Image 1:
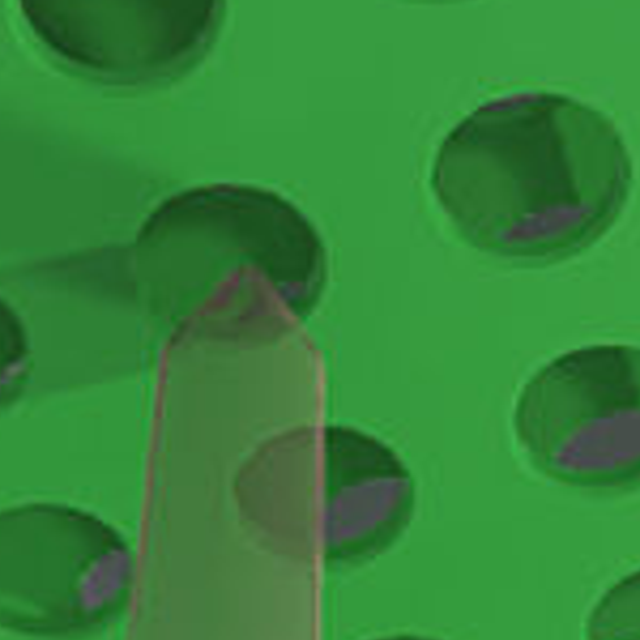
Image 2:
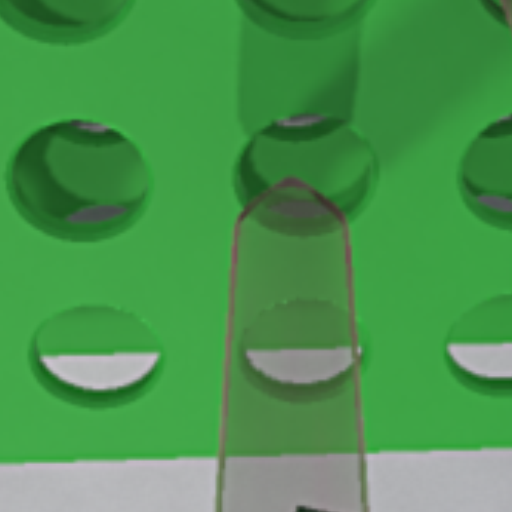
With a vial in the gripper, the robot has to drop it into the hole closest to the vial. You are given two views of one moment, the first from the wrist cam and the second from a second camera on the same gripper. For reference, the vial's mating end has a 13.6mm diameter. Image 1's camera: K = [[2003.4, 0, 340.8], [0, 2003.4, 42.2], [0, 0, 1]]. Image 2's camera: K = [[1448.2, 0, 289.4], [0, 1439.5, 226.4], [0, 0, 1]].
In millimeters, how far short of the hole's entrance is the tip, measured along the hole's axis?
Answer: 0.3 mm
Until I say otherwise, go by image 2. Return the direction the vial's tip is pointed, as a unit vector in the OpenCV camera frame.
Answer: [0.00, -0.50, 0.86]
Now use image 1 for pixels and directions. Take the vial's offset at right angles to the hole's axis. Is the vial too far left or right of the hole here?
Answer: right
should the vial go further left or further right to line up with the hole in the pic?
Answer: further left
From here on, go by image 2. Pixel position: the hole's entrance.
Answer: [306, 176]
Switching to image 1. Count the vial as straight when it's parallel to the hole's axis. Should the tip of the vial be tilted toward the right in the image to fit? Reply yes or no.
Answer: no
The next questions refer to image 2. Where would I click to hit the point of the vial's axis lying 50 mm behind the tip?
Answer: [291, 446]
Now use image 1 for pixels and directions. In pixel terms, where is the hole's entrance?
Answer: [224, 268]
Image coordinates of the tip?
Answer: [247, 282]
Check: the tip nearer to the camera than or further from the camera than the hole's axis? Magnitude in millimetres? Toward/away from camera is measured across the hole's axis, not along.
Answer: Further, 1.2 mm
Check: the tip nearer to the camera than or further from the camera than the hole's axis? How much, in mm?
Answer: Further, 1.2 mm
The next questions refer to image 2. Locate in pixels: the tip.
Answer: [291, 188]
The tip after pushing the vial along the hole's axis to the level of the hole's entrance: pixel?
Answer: [291, 186]
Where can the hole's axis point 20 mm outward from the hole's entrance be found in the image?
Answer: [315, 271]
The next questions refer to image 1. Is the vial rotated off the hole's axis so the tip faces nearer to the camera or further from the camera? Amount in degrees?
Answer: Nearer, 3°
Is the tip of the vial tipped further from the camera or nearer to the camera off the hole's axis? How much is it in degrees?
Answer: Nearer, 3°
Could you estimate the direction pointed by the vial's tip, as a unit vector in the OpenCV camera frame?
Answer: [0.00, -0.51, 0.86]
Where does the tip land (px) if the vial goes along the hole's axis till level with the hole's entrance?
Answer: [247, 280]
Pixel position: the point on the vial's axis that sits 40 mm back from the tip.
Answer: [224, 631]
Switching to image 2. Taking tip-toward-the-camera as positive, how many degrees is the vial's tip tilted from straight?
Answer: -4 degrees
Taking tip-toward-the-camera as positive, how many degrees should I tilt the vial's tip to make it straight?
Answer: 4 degrees
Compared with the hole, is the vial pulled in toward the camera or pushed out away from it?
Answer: Pushed out
